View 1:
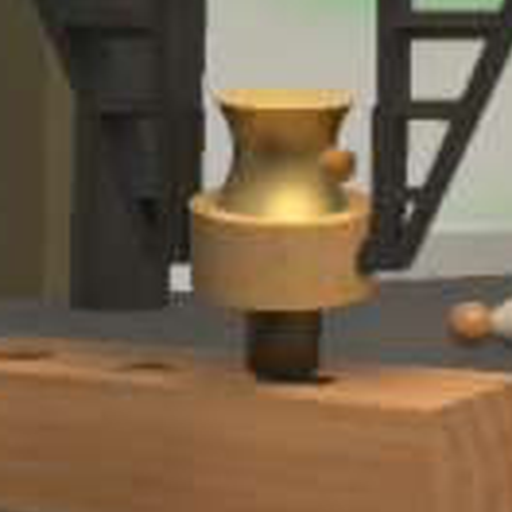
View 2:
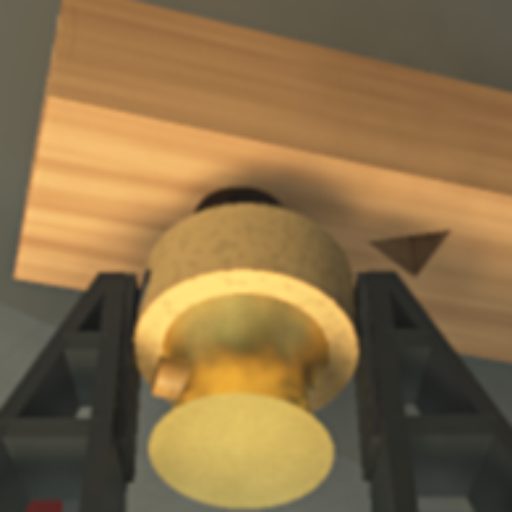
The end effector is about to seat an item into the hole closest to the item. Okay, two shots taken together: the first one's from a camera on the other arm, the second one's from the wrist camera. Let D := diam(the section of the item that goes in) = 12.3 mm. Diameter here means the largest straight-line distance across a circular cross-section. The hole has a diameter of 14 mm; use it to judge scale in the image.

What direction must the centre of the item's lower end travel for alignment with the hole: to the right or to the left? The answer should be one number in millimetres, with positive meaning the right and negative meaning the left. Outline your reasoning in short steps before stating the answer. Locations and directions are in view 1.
Tip at (282, 367), hole at (294, 380)
Gap along the axis ≈ 2.2 mm
Pushed straight in, it lands at (282, 380)
Its miss has a component of 12.4 px to the left
Scale that way ≈ 6.16 px/mm
Offset = 12.4 / 6.16 = 2.0 mm
Answer: 2.0
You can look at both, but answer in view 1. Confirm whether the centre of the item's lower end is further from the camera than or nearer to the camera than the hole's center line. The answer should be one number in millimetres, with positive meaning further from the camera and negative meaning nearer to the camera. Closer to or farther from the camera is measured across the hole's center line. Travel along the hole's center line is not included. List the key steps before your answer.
View 1: tip at (282, 367), hole at (294, 380)
View 2: tip at (251, 224), hole at (239, 216)
Let g be the gap along the axis, d the offset away from view 1's camera, and s the offset to the right in view 1
s ≈ -2.0 mm
In view 1 it looks 2.1 mm out along the axis: 0.99 g + 0.14 d = 2.1
In view 2 it looks 1.1 mm out along the axis: 0.76 g + 0.63 d + 0.14 s = 1.1
Solving: g = 2.2 mm, d = -0.4 mm
Answer: -0.4
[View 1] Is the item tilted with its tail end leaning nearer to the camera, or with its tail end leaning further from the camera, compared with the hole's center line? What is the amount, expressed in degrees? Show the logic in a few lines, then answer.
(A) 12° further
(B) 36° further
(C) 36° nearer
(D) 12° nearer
If it were straight, the item would be seen about 82° from end-on
It's seen about 70° from end-on
Its tail end leans 82 - 70 = 12° nearer to the camera, so its tip points further from the camera
Answer: D
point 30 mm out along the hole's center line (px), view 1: (297, 196)
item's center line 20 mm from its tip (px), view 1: (283, 248)
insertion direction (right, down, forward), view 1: [-0.02, 1.00, 0.03]
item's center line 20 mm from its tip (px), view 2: (247, 315)
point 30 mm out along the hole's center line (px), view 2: (239, 385)
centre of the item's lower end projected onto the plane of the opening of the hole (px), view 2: (251, 213)
